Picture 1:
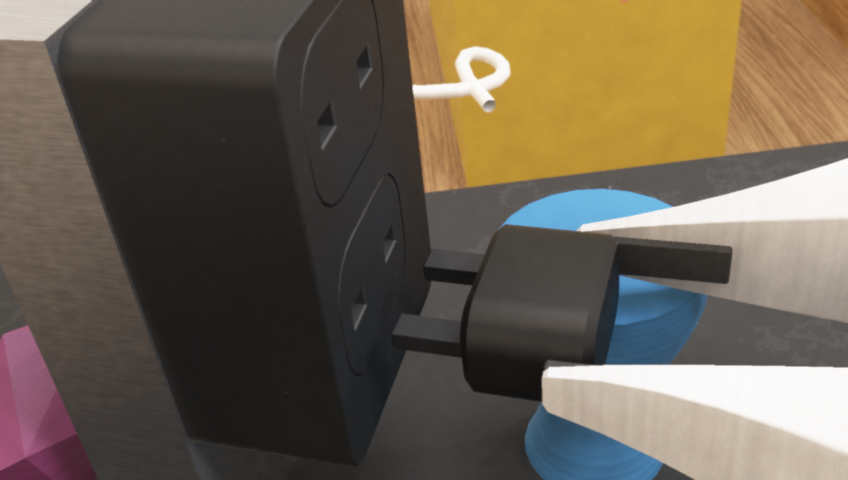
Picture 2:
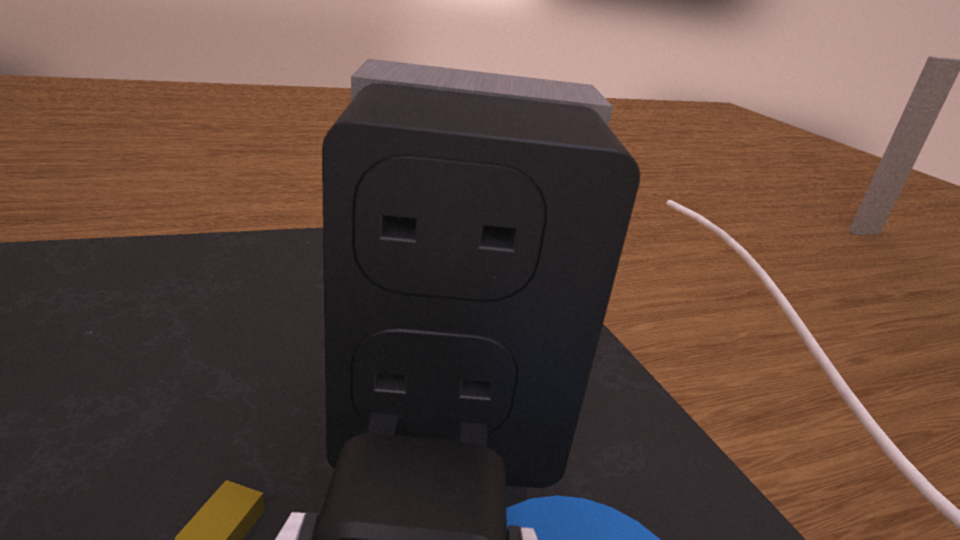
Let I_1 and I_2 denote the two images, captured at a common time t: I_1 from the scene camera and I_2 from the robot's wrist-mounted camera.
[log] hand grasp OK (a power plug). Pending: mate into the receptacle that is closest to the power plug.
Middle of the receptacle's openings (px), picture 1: [375, 273]
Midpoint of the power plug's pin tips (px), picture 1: [412, 296]
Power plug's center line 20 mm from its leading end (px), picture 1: [503, 307]
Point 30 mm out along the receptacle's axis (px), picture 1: [514, 287]
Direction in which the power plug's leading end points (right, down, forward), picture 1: [-0.95, -0.10, 0.30]
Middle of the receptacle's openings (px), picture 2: [433, 386]
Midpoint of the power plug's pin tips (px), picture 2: [429, 423]
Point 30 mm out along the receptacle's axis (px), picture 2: [425, 480]
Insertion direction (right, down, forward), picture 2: [-0.02, -0.48, 0.88]
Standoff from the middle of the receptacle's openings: 7.7 mm
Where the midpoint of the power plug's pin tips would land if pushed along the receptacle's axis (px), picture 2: [431, 402]
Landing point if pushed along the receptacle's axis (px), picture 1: [377, 292]
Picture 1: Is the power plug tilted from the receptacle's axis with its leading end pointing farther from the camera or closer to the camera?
Farther
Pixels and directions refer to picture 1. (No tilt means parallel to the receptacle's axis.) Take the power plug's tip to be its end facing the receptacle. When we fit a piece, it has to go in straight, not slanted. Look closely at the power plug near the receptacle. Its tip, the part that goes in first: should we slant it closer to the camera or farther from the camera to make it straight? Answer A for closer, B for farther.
A
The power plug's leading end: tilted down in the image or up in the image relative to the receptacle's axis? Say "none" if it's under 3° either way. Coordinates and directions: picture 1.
none
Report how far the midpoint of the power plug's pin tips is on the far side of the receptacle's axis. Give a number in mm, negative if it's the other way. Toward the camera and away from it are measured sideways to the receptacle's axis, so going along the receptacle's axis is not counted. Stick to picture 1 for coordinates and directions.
3.4
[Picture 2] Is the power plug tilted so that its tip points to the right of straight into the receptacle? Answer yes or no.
yes
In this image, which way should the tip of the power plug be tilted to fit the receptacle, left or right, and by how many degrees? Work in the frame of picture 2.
Left, 2 degrees
